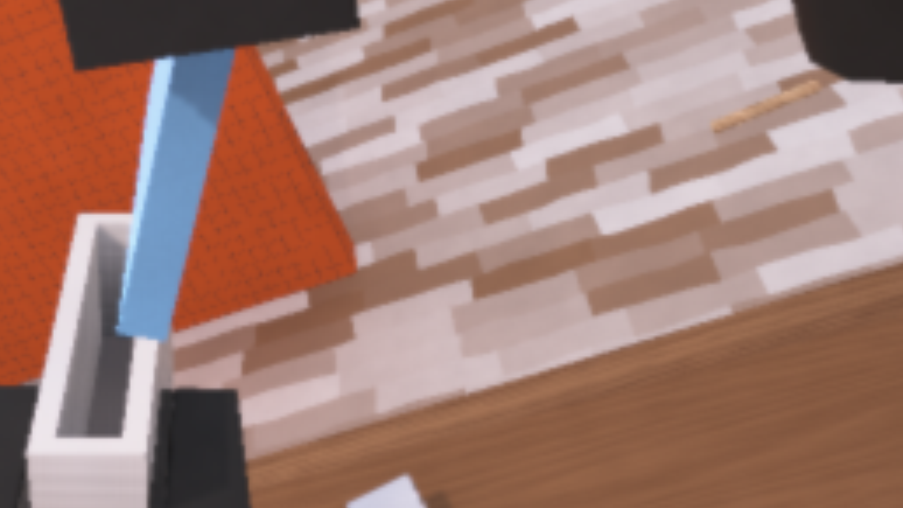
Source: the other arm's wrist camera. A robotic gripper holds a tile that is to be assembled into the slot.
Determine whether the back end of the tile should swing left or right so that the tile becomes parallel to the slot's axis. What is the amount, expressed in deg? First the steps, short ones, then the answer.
Leading end at (156, 207)
10 mm back along its center line: (174, 121)
If it were straight, that would be at (154, 110)
The difference has a component of 19.9 px right
At about 11.26 px/mm, that's 19.9 / 11.26 = 1.8 mm
Its back end leans asin(1.8 / 10) = 10° that way, so its leading end points left
=> left, 10°
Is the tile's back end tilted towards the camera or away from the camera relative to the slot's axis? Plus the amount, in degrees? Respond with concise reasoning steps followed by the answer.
If it were straight, the tile would be seen about 61° from end-on
It's seen about 51° from end-on
Its back end leans 61 - 51 = 10° towards the camera, so its leading end points away from the camera
=> towards, 10°
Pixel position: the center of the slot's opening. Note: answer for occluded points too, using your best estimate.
(108, 317)
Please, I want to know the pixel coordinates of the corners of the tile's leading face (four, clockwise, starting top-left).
(148, 97), (188, 104), (165, 343), (116, 335)
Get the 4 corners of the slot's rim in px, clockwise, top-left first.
(96, 222), (149, 223), (122, 437), (55, 437)
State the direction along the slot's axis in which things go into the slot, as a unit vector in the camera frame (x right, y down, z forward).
[-0.02, 0.87, 0.50]
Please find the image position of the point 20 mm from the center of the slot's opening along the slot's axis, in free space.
(99, 132)
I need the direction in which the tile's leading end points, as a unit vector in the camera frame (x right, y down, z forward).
[-0.21, 0.76, 0.62]
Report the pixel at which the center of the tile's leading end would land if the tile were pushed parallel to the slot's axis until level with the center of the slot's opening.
(158, 316)
